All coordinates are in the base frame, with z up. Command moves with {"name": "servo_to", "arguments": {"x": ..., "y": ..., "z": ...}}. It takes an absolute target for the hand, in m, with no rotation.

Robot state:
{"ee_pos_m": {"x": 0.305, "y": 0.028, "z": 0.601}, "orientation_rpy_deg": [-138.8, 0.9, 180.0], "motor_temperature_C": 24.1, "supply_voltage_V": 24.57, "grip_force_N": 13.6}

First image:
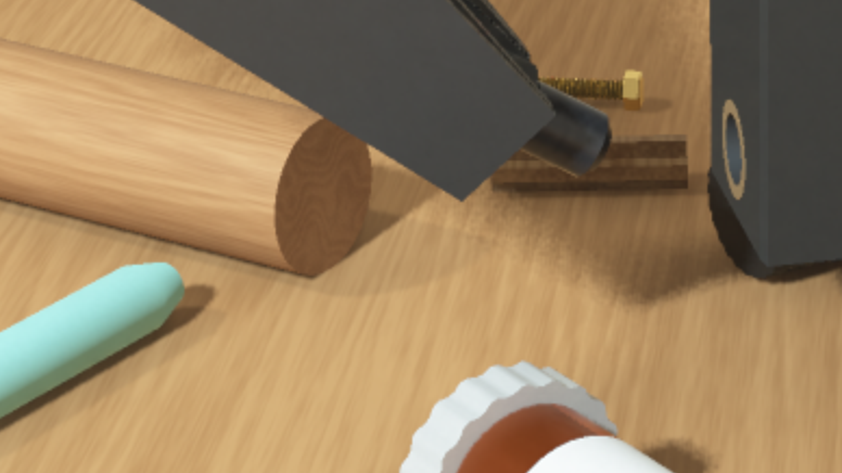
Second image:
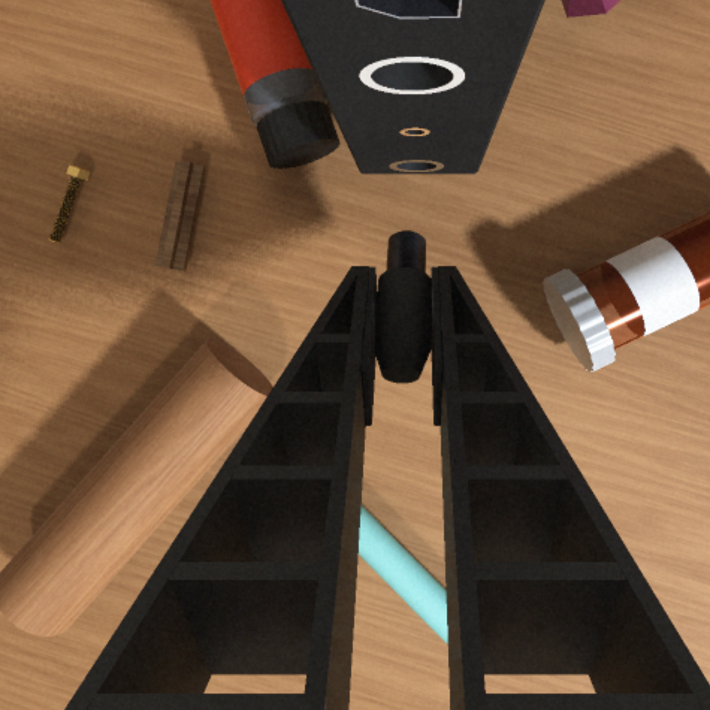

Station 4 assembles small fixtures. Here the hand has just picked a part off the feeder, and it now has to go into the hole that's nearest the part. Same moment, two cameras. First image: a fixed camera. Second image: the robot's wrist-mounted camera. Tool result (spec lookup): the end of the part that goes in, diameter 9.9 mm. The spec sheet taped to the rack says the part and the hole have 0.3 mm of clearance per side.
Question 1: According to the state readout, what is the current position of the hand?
{"x": 0.305, "y": 0.028, "z": 0.601}

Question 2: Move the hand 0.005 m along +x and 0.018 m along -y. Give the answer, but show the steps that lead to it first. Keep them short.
Now at {"x": 0.305, "y": 0.028, "z": 0.601}
Move by {"x": 0.005, "y": -0.018, "z": 0.000}
x: 0.305 + 0.005 = 0.310
y: 0.028 - 0.018 = 0.010
z: 0.601 + 0.000 = 0.601
Answer: {"name": "servo_to", "arguments": {"x": 0.310, "y": 0.010, "z": 0.601}}
